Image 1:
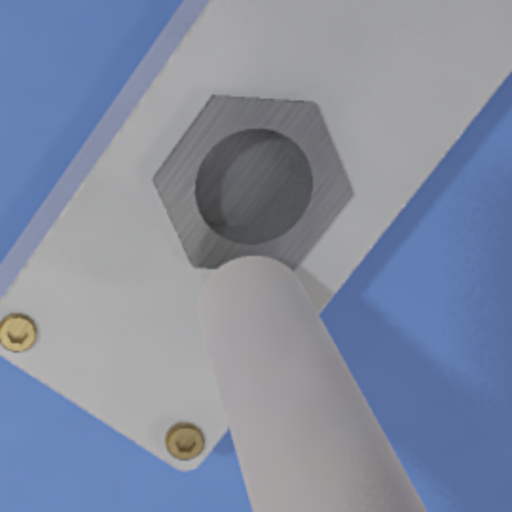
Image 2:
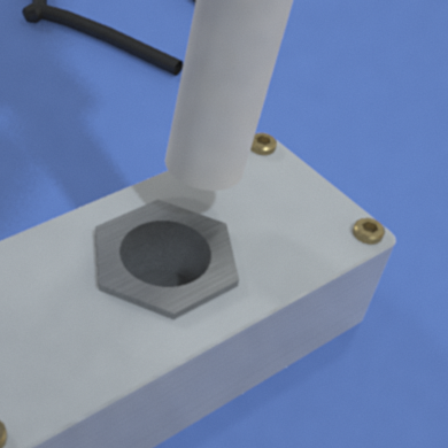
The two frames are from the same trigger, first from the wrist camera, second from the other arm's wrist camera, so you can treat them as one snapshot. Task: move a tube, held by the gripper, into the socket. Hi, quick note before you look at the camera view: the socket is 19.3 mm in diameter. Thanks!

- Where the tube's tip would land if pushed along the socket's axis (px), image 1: (237, 289)
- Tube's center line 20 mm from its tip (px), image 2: (224, 82)
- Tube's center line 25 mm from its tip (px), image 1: (277, 370)
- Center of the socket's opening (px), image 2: (165, 252)
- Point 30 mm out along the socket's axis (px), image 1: (300, 222)

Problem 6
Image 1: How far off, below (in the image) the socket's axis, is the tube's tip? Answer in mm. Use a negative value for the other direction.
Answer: +17

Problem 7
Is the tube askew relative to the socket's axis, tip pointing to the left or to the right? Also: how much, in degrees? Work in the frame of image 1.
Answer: 3° right

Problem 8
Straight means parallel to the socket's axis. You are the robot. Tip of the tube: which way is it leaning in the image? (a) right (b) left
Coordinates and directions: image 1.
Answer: a
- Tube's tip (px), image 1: (251, 306)
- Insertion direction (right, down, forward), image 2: [-0.05, 0.67, 0.74]

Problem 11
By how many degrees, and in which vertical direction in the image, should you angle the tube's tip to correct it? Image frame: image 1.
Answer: 6° down
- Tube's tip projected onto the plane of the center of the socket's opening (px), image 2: (198, 203)
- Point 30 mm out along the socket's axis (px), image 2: (177, 137)
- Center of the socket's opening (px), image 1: (253, 187)
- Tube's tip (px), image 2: (204, 165)
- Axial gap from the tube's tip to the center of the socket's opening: 11 mm

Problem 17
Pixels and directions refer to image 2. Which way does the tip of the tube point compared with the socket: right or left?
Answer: Left

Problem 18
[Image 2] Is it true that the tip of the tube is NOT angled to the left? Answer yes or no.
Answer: no
